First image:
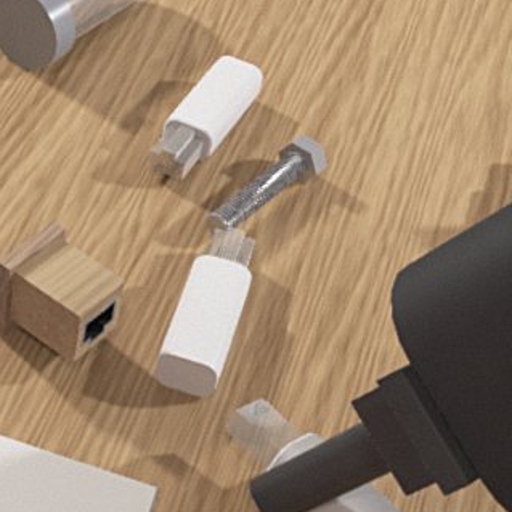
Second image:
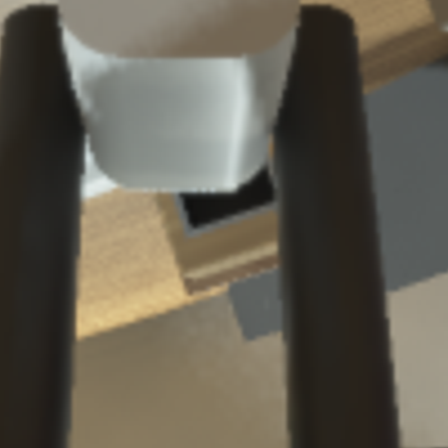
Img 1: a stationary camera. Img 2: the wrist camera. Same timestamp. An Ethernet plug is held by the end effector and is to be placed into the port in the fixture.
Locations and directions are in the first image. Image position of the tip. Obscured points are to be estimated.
(243, 413)

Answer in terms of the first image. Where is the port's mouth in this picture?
(99, 322)

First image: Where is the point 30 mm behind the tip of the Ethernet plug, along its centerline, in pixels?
(334, 499)

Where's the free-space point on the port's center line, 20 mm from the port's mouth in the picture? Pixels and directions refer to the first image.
(159, 363)

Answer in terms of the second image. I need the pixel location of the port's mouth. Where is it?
(226, 190)

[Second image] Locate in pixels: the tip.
(179, 159)

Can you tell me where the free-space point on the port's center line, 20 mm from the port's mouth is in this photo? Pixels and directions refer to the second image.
(215, 175)

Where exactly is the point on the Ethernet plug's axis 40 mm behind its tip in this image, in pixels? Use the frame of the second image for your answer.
(179, 39)

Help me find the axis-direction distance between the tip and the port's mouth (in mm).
44.8 mm

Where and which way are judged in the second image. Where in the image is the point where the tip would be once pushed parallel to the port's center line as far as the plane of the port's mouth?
(212, 195)

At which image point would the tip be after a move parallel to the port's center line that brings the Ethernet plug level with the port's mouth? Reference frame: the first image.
(103, 317)

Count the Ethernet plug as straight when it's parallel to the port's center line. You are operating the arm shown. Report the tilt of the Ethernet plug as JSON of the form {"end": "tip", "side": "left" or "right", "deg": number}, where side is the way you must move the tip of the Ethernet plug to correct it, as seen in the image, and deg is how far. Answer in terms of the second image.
{"end": "tip", "side": "right", "deg": 6}

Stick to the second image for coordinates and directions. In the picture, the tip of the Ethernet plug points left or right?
left

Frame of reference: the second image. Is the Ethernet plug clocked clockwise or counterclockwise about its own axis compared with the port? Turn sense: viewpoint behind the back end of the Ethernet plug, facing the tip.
Clockwise

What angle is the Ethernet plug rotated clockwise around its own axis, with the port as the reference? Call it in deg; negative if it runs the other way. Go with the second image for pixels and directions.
18

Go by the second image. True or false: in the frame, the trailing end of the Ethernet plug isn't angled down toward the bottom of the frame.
True

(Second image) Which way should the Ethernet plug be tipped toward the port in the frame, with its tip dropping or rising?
rising
